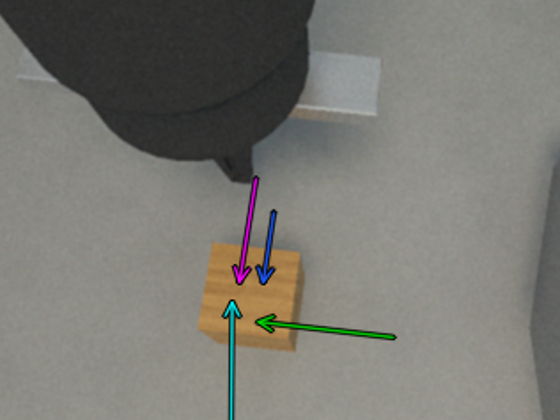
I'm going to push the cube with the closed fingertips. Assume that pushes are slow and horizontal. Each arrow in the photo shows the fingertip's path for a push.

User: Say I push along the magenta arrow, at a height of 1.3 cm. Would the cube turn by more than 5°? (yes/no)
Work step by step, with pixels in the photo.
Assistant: The push goes from (256, 178) to (239, 281).
In the photo, it goes mostly down.
The center of mass is at (256, 300).
The push's line passes left of the center of mass.
Pushing down, left of the center of mass, turns it counterclockwise.
Answer: yes
